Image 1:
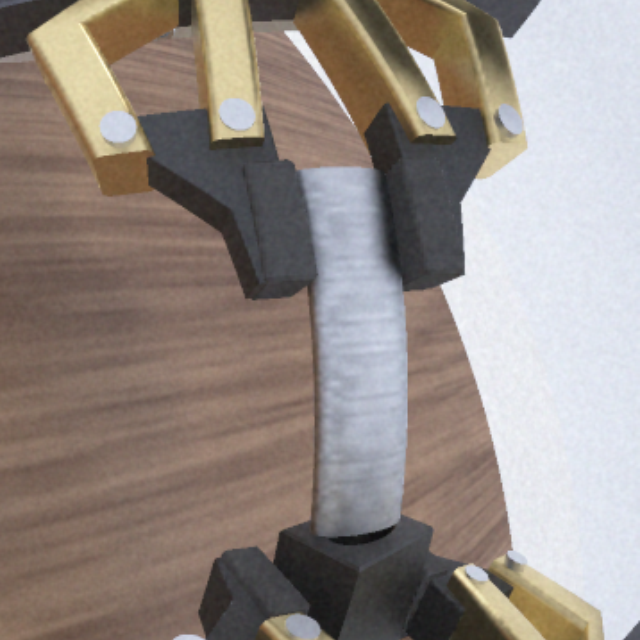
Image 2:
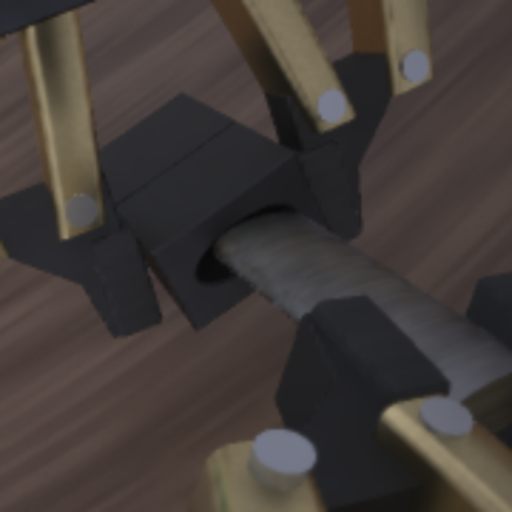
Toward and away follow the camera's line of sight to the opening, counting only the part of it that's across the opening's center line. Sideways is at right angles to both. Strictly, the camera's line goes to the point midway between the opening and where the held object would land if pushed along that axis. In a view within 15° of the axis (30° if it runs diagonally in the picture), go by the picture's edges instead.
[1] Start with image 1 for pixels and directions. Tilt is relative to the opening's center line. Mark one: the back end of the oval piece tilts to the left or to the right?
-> left

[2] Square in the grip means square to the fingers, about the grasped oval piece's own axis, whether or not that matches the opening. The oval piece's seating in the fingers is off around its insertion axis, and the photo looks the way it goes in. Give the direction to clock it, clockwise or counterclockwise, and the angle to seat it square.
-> clockwise, 9°

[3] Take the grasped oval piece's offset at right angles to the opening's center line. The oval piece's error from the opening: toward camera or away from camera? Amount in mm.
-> Toward camera, 2 mm.

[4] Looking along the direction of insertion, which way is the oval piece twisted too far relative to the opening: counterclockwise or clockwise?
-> clockwise

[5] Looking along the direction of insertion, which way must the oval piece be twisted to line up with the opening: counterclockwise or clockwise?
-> counterclockwise

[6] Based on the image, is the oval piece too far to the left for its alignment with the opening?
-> Yes
